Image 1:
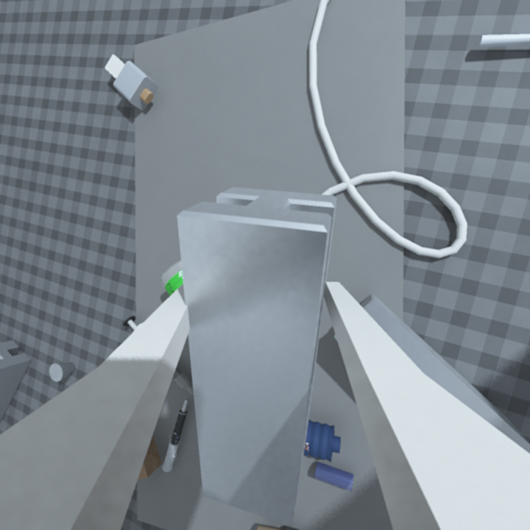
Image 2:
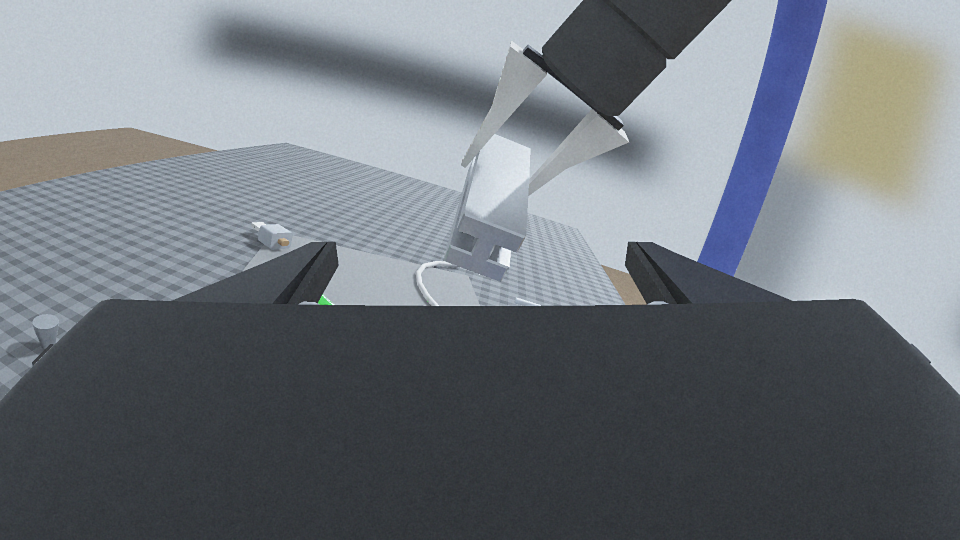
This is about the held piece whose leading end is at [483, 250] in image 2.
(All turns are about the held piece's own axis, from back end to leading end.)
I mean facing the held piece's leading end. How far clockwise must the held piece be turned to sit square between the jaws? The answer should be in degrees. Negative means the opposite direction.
15

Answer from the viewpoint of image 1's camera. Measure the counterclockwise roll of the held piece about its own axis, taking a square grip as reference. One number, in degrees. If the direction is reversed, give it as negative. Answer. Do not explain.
-15

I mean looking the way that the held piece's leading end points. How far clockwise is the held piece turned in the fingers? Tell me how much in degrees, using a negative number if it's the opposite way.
15

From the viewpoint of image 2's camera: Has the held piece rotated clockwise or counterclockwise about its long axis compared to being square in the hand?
counterclockwise
